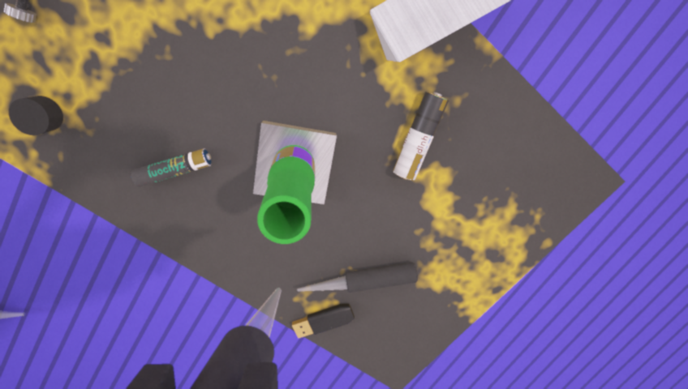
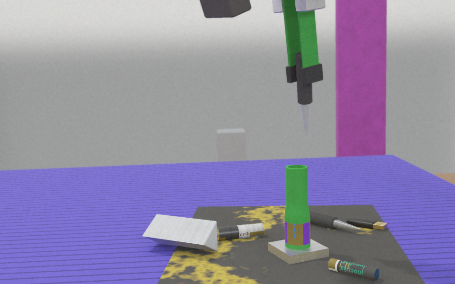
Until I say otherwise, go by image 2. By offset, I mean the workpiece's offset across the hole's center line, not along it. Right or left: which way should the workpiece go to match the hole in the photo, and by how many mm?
Left, 9.9 mm

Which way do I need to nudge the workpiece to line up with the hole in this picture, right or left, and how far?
Left, 9.9 mm

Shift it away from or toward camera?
Toward

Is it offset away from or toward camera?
Away

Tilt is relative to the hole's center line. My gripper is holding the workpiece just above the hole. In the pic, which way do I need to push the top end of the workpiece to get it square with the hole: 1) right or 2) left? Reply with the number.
1

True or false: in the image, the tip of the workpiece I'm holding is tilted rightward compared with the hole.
True

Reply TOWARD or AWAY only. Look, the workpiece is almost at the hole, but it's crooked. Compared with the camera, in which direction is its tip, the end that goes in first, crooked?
AWAY

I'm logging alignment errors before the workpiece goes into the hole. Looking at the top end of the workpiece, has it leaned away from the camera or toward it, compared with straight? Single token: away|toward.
toward

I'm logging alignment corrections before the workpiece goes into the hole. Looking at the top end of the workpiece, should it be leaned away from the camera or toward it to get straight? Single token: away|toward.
away
